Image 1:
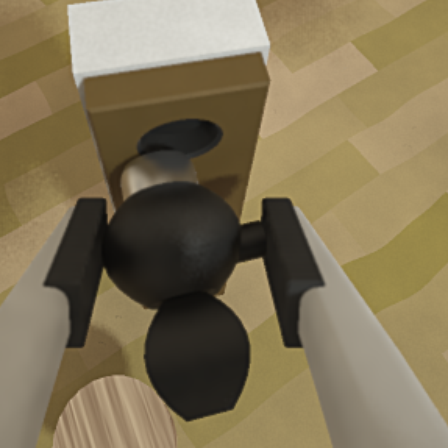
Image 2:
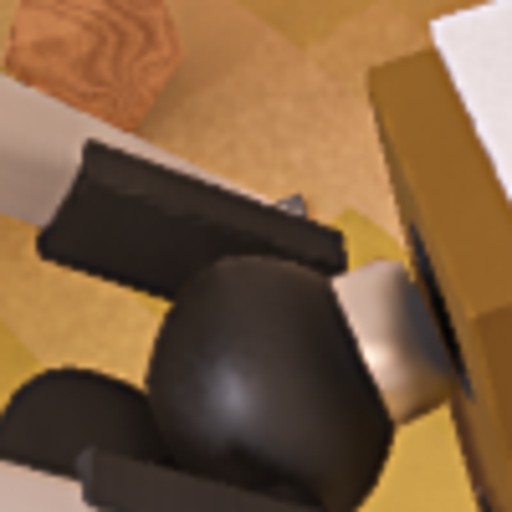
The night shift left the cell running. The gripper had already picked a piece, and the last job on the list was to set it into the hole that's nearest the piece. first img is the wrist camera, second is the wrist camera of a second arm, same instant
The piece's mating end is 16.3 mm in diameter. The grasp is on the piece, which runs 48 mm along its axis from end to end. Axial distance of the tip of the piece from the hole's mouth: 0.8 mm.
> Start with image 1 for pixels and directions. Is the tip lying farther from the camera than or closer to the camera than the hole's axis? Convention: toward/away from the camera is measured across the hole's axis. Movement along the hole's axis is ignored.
Farther
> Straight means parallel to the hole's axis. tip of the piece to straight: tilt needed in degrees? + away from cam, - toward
+4.5°
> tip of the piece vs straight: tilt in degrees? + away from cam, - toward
-4.5°
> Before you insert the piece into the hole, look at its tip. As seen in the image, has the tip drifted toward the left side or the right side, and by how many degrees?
The left side, 2.4 degrees
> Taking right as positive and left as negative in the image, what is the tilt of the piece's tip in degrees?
-2.4°
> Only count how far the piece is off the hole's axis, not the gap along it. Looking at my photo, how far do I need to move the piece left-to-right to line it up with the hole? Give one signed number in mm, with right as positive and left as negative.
+6 mm
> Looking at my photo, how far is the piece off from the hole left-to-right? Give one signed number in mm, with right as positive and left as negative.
-6 mm
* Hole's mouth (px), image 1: (180, 141)
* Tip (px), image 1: (155, 164)
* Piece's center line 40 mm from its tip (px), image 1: (198, 363)
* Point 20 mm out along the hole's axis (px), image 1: (198, 233)
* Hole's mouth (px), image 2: (441, 313)
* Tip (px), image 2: (429, 324)
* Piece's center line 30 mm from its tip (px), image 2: (161, 450)
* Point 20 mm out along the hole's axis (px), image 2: (246, 384)
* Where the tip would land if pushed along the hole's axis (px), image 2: (436, 321)
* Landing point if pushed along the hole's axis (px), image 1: (154, 161)
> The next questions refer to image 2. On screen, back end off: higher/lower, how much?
Lower, 4.9°
